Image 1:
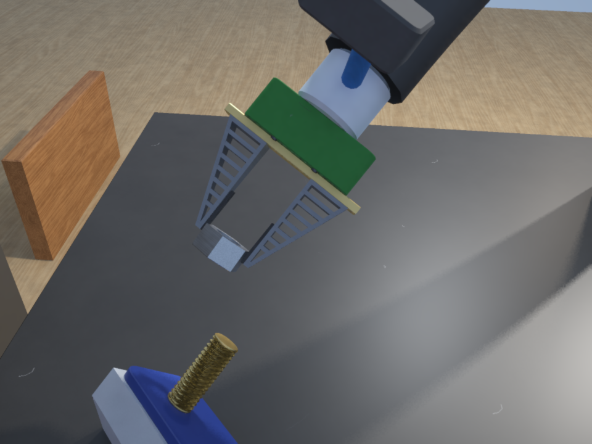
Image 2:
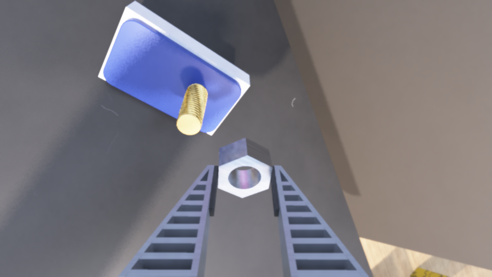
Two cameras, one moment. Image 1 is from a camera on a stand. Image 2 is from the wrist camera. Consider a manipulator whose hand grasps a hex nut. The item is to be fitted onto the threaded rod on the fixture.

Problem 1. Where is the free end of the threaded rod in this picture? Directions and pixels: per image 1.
(227, 341)
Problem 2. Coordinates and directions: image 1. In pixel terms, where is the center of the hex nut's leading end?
(214, 258)
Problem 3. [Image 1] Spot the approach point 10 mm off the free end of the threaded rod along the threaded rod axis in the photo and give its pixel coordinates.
(236, 329)
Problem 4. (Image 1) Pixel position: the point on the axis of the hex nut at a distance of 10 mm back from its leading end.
(222, 246)
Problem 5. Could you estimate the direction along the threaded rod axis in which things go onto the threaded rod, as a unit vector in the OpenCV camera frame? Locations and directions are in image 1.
[-0.61, 0.79, -0.01]
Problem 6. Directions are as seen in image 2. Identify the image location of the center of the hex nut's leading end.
(243, 159)
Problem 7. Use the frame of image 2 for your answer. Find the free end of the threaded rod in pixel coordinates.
(188, 125)
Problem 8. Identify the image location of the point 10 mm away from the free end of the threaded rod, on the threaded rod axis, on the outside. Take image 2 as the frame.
(186, 133)
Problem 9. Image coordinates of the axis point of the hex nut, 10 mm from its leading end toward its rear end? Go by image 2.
(244, 170)
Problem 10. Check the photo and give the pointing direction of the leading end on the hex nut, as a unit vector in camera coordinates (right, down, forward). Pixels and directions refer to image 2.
[-0.06, -0.61, 0.79]
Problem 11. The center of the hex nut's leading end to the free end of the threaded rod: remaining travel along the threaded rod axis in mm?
38 mm
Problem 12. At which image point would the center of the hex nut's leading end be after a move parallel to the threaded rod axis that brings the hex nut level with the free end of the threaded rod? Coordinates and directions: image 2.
(242, 126)
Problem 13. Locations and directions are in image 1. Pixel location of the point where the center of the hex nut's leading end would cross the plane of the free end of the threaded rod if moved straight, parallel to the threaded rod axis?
(179, 303)
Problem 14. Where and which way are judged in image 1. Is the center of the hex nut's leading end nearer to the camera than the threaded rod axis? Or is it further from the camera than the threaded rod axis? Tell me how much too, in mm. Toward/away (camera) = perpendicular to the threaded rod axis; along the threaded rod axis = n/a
4 mm further
